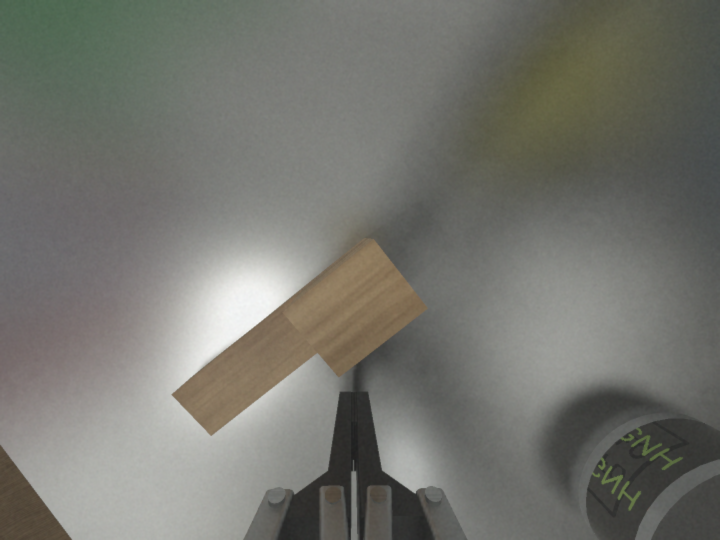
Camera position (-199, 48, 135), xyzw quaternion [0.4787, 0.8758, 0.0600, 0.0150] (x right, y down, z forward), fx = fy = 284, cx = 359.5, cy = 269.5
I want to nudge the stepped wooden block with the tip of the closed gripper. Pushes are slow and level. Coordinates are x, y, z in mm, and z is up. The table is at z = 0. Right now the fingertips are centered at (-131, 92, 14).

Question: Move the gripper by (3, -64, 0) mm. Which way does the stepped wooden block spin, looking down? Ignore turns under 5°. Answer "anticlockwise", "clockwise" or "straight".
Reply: clockwise

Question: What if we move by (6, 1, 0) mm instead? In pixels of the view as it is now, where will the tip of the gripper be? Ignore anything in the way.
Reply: (348, 424)

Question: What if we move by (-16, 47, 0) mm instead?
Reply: (457, 434)

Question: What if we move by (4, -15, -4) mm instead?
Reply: (320, 399)
